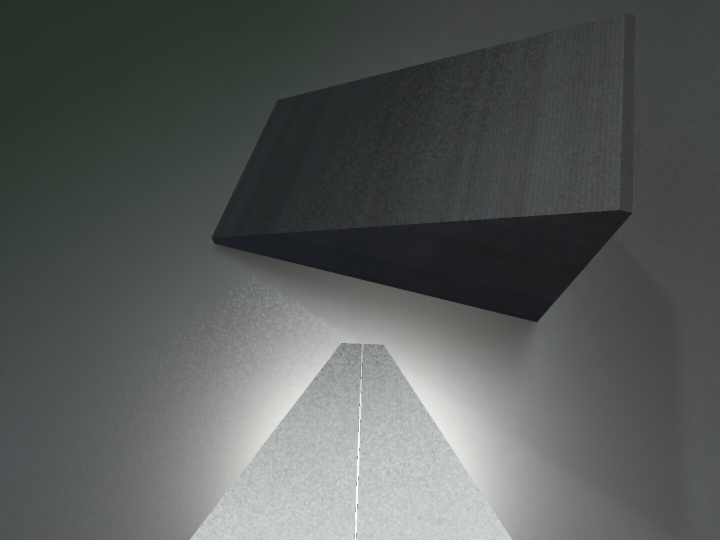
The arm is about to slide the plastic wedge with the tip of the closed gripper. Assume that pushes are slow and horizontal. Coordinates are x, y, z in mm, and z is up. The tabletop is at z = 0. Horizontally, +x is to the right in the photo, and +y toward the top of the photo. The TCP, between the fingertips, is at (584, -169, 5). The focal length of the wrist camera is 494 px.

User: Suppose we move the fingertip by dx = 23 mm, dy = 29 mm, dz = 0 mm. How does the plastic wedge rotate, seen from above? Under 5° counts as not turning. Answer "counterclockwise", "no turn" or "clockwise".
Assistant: counterclockwise

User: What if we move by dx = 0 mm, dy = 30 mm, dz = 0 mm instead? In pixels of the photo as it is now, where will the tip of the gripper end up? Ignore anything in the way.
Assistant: (361, 237)

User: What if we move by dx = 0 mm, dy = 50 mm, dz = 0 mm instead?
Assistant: (361, 174)
